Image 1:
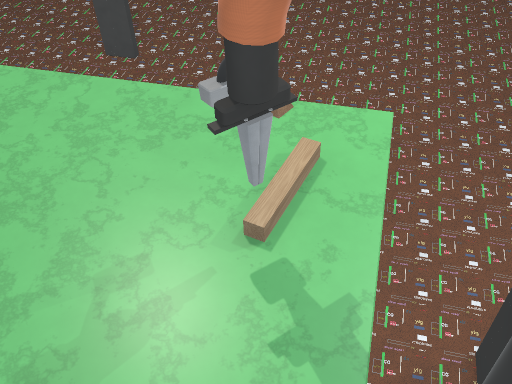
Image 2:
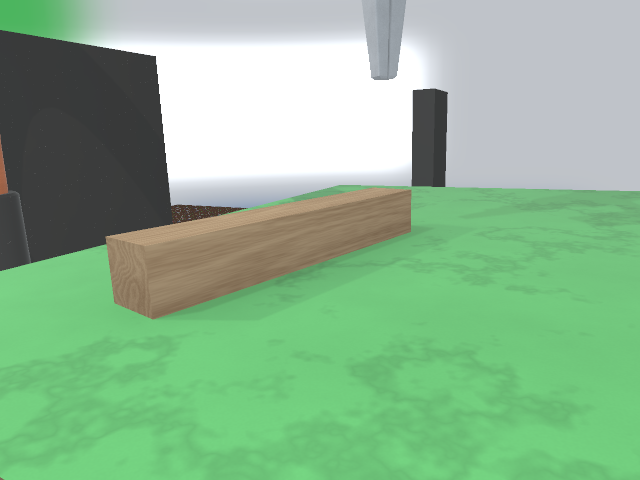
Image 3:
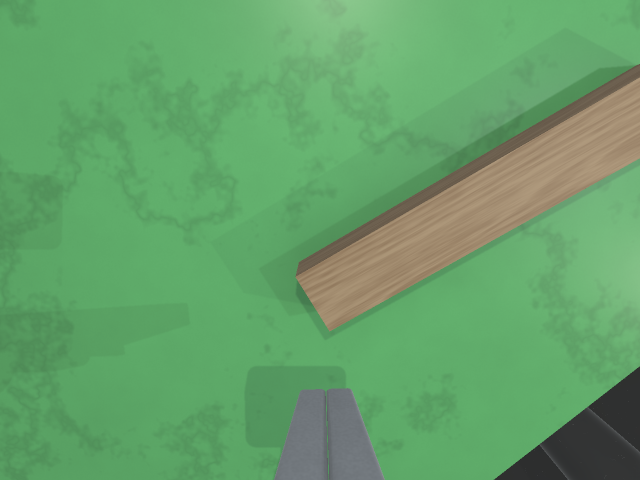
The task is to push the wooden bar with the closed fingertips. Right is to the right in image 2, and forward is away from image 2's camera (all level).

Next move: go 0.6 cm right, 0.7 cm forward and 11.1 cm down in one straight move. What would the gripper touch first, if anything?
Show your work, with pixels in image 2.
Path of the gripper's tip: (384, 79) to (391, 227)
Height above the table: 11.1 cm to 0.1 cm
After 8.1 cm, a finger hits the wooden bar at (386, 189).
Answer: The wooden bar
